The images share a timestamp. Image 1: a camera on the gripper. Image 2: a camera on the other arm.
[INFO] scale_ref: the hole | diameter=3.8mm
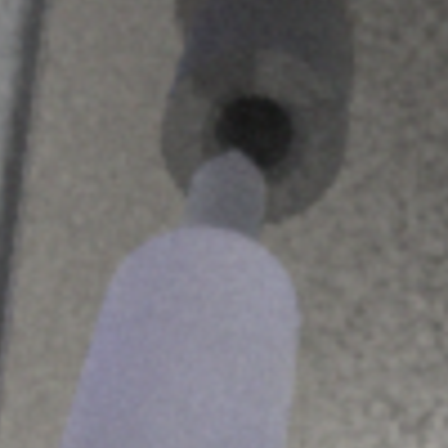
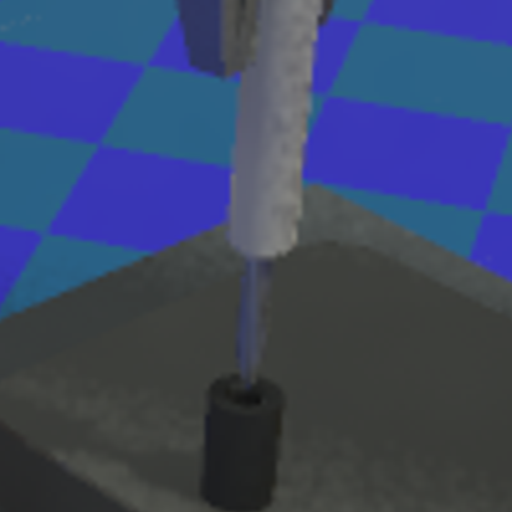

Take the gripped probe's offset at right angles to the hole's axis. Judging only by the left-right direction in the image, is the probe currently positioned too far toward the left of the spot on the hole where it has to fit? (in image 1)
Yes
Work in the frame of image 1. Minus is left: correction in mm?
1 mm
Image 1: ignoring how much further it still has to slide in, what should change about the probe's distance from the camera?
make it closer
